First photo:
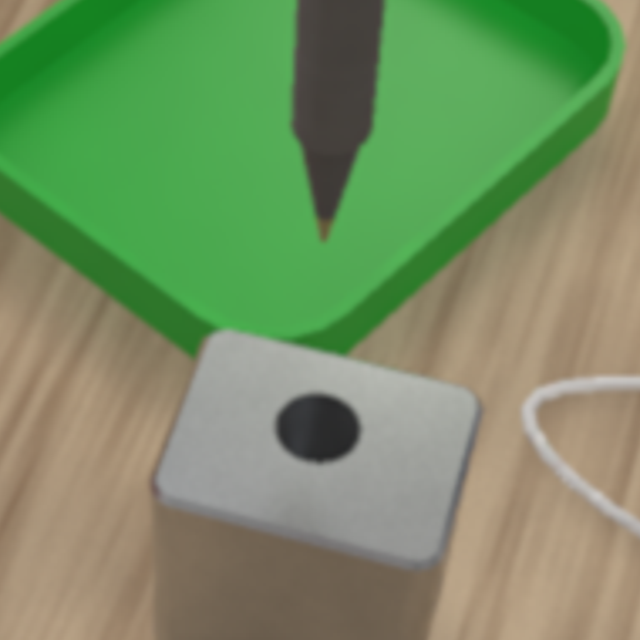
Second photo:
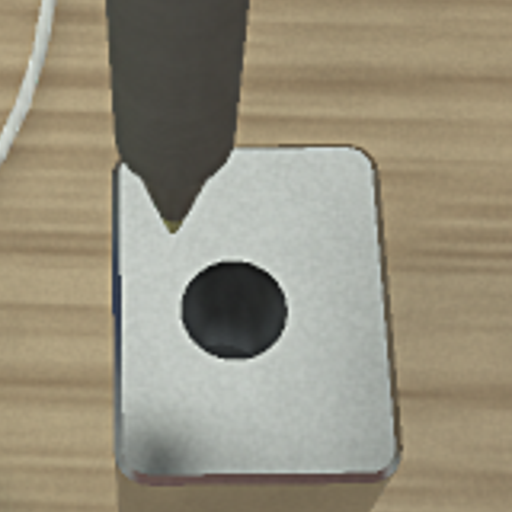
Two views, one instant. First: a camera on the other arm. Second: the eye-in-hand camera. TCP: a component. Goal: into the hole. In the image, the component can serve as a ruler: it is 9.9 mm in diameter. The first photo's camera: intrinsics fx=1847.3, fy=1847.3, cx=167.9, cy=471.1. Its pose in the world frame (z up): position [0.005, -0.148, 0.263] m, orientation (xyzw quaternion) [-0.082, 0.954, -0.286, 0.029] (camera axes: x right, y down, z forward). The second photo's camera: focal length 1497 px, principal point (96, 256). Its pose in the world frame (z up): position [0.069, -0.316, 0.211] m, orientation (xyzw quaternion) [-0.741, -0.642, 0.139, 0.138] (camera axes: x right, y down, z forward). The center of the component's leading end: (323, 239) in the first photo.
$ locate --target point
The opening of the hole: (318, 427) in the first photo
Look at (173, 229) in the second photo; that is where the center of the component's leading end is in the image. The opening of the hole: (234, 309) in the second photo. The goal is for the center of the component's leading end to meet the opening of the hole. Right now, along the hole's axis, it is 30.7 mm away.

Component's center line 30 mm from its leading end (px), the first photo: (336, 65)
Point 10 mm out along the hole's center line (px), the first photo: (322, 385)
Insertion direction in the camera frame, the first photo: [0.01, 0.55, 0.83]
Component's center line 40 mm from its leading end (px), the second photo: (177, 9)
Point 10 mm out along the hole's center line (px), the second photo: (239, 277)
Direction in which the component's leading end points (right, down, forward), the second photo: [0.04, 0.37, 0.93]
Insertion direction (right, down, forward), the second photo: [0.03, 0.38, 0.92]
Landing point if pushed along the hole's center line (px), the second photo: (167, 337)
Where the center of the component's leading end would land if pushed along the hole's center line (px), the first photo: (310, 380)
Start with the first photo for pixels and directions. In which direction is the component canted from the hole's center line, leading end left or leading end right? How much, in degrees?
Right, 1°
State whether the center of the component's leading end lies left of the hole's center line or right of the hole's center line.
Left
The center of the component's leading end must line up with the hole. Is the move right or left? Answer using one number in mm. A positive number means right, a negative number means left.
1.7
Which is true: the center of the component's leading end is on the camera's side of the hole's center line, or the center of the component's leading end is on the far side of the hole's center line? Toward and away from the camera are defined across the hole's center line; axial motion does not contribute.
Far side
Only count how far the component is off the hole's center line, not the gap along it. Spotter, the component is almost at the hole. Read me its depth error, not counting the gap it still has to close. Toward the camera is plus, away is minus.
-8.1 mm
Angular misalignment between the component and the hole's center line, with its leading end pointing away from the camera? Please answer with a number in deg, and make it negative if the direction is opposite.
-1
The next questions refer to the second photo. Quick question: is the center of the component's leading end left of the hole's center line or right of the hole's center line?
Left
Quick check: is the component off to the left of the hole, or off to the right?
It's off to the left.
